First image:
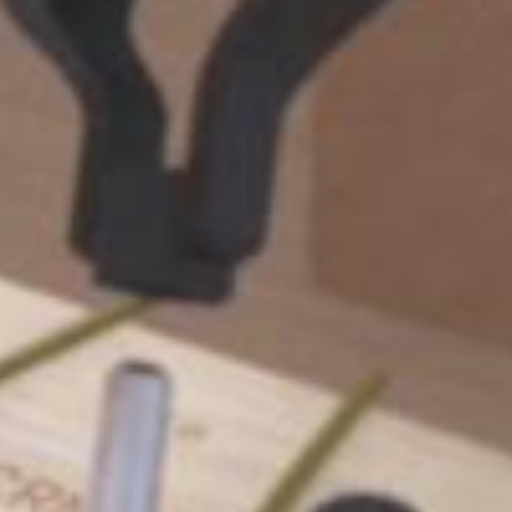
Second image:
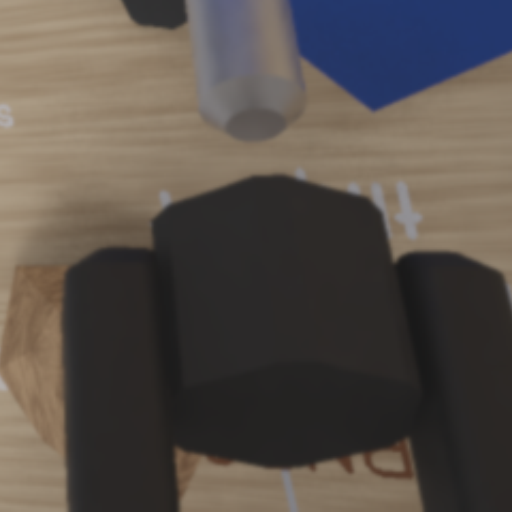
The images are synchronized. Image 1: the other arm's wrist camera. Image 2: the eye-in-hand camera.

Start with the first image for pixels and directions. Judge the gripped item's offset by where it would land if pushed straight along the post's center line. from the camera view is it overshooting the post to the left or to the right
to the right
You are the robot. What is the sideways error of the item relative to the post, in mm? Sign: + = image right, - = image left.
+1 mm
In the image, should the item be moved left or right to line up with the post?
Left
